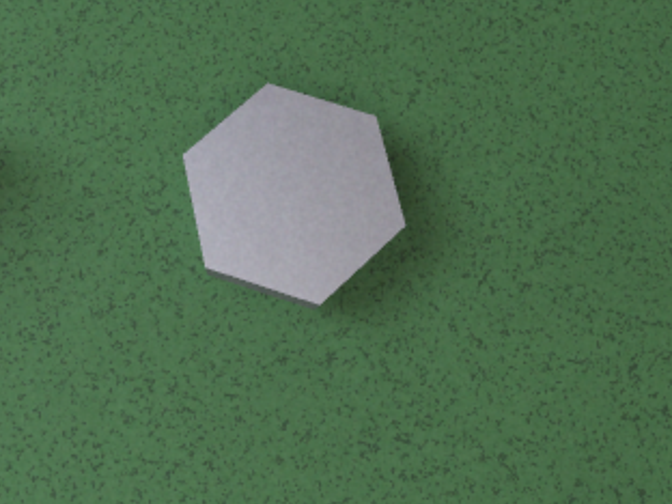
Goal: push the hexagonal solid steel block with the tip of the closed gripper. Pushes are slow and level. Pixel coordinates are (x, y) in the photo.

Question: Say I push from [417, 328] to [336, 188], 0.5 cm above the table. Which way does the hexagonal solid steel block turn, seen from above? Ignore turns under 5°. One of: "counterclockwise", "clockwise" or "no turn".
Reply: counterclockwise
